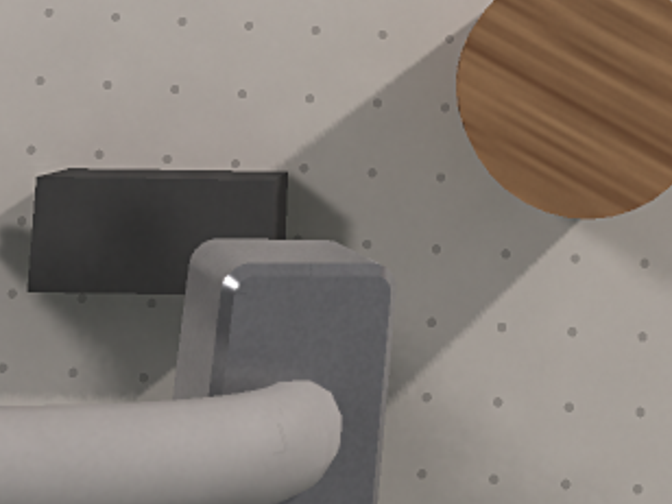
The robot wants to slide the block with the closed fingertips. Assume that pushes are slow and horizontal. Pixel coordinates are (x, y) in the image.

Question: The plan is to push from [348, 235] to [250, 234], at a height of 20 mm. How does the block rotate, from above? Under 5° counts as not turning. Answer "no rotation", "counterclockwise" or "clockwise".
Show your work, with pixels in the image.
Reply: In the image, it goes mostly left.
The center of mass is at [164, 228]. Projected to the push's height, it's at [156, 233].
The push's line passes through the center of mass.
Pushing left, through the center of mass, slides it with almost no turn.
Answer: no rotation
